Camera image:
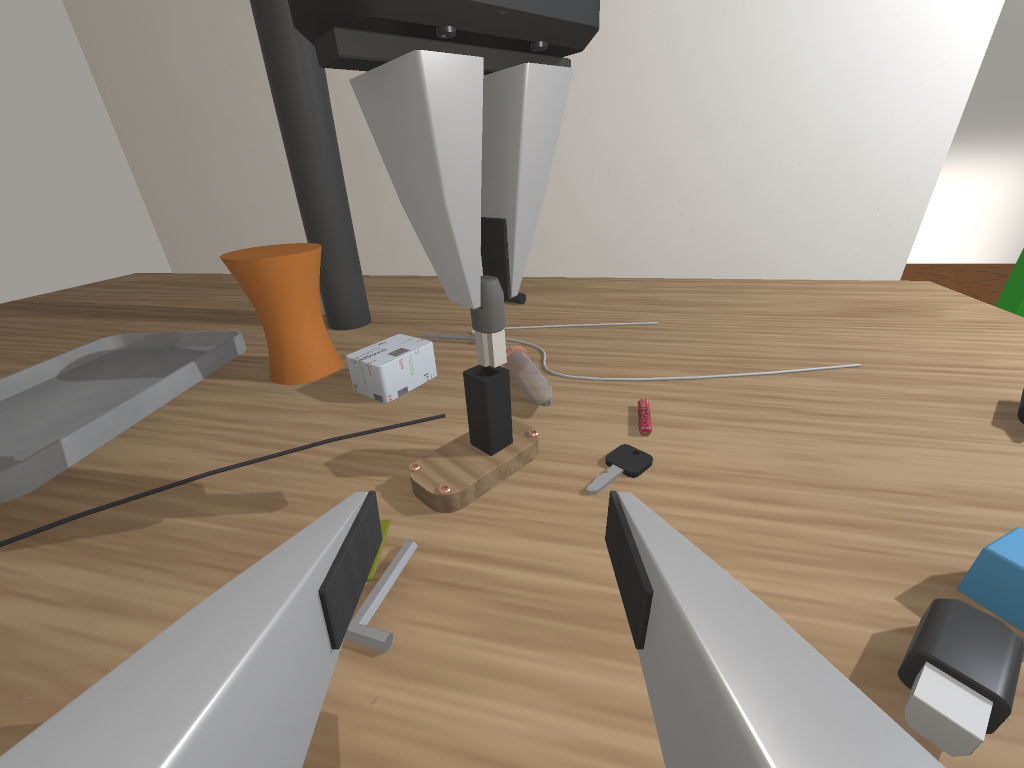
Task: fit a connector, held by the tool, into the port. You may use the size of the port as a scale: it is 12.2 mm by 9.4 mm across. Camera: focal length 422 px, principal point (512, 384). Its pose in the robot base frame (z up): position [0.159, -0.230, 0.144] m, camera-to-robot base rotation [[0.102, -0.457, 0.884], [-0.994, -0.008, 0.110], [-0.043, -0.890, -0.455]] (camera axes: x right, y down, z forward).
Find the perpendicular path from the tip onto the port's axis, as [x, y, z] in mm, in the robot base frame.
[26.5, 8.0, 0.0]
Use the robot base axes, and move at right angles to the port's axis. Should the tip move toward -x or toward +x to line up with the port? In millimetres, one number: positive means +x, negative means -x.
+26.5
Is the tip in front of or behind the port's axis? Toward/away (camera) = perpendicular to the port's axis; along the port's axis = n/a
in front
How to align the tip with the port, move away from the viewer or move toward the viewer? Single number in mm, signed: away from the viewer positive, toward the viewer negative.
+27.5
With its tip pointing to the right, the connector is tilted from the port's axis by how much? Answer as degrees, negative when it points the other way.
+1
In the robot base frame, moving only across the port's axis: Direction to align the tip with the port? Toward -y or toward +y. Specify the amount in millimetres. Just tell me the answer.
8.0 mm +y
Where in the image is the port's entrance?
(486, 371)
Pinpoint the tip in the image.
(492, 361)
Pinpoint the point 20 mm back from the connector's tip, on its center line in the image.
(488, 316)
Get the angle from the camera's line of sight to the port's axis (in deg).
65
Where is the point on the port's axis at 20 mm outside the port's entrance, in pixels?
(483, 333)
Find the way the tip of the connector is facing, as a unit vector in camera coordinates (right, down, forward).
[0.06, 0.88, 0.46]
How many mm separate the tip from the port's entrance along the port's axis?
17.1 mm
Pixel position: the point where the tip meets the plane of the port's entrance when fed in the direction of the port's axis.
(494, 397)
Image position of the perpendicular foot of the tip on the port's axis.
(483, 338)
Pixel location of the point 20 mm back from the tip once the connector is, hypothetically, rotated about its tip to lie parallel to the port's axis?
(488, 315)
